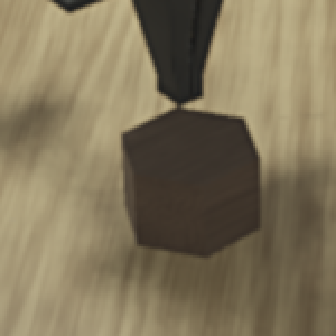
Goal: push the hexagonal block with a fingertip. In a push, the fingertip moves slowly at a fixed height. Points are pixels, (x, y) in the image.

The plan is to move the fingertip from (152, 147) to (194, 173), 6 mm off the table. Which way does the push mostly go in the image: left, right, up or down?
right

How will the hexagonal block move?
It slides, and turns clockwise by about 10° (seen from above).
